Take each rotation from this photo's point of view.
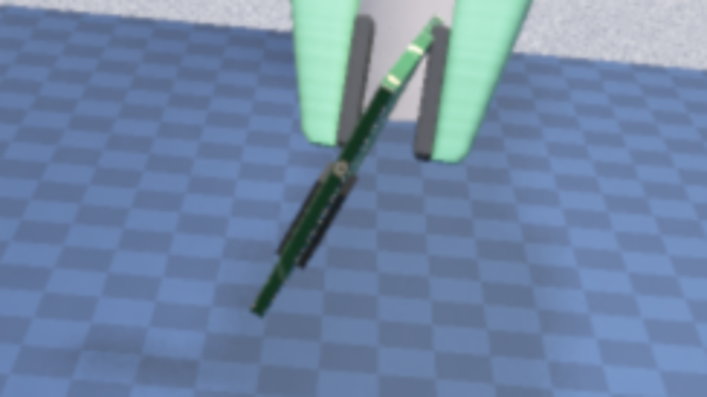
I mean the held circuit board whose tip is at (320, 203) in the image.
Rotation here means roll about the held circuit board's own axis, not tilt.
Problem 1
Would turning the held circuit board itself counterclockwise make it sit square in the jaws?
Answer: yes

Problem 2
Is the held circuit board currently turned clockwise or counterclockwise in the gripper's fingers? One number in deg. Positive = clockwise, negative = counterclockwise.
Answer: +23
